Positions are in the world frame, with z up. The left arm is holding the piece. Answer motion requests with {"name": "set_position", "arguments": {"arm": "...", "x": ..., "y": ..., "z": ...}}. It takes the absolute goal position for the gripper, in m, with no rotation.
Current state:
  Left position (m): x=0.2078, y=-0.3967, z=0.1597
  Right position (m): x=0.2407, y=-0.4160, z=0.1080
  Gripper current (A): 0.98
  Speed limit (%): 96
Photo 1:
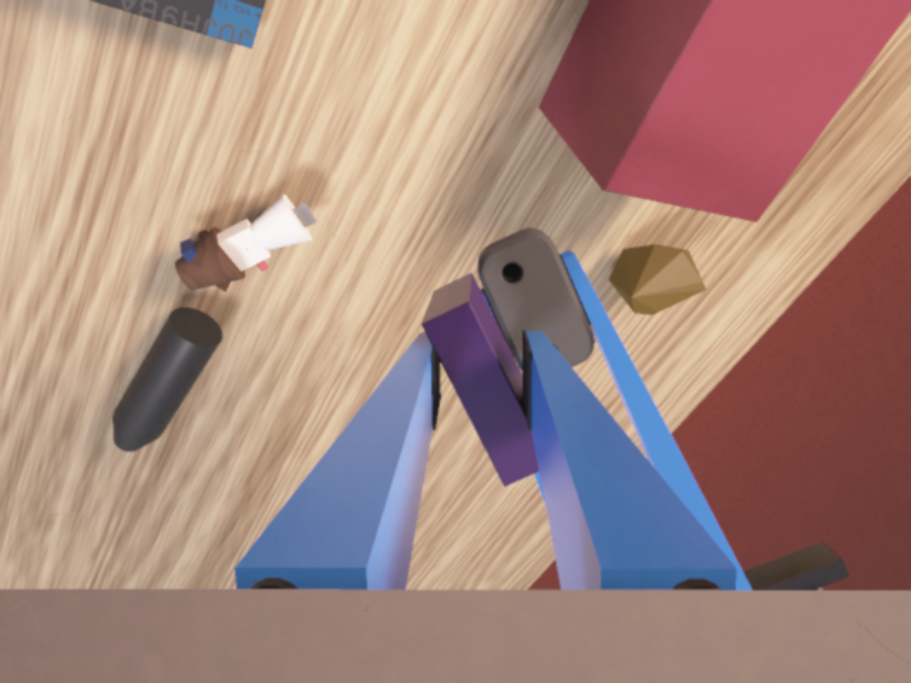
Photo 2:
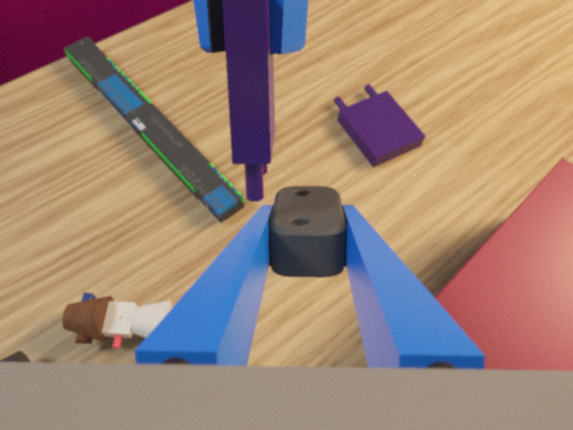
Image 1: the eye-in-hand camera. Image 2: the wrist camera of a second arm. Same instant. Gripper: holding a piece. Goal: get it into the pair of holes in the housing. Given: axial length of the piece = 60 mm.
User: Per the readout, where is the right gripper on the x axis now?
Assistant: 0.2407

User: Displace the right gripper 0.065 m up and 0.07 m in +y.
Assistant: {"name": "set_position", "arguments": {"arm": "right", "x": 0.2407, "y": -0.3460, "z": 0.1730}}

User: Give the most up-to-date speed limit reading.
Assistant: 96%
